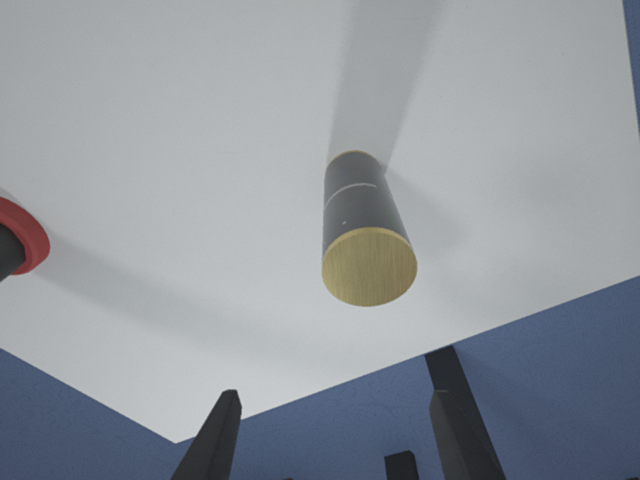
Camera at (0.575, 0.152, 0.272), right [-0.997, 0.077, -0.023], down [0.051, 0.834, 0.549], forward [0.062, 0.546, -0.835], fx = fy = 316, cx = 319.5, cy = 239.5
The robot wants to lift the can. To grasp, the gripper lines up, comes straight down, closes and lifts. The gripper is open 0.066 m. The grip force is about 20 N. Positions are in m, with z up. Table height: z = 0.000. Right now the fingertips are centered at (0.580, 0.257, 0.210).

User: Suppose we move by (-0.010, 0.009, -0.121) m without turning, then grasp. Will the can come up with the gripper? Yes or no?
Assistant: No
